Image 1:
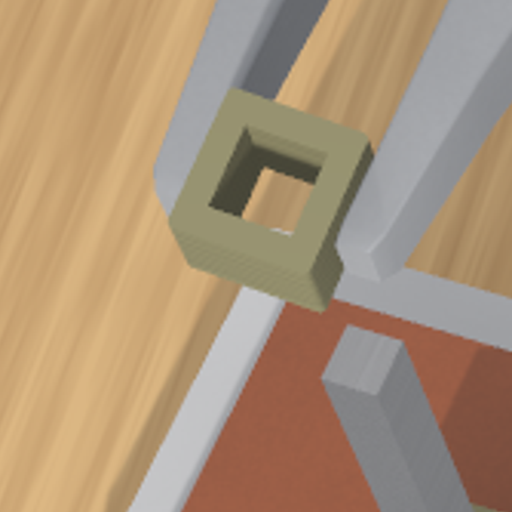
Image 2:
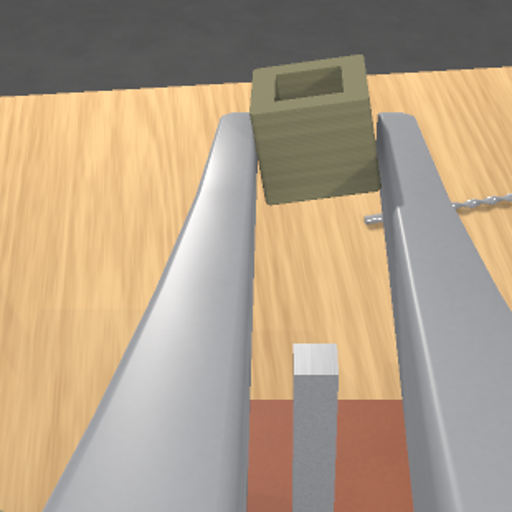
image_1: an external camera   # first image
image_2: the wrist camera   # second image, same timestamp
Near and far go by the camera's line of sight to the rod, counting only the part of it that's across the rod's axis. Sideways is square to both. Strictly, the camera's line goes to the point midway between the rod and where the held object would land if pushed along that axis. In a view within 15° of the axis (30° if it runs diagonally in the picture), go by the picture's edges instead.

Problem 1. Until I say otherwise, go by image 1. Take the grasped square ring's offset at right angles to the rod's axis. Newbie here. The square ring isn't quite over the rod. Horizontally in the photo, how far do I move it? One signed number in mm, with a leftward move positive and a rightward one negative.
-1.4 mm

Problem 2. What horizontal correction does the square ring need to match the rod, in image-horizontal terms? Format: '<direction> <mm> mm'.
right 1.4 mm

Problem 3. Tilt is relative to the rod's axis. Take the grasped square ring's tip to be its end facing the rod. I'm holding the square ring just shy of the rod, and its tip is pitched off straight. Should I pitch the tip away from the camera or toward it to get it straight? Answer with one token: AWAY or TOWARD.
TOWARD

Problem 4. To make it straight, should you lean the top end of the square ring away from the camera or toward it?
away

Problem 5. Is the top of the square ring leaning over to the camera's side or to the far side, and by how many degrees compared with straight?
To the camera's side, 12 degrees.

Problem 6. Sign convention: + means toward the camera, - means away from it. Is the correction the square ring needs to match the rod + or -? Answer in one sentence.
The correction is -.
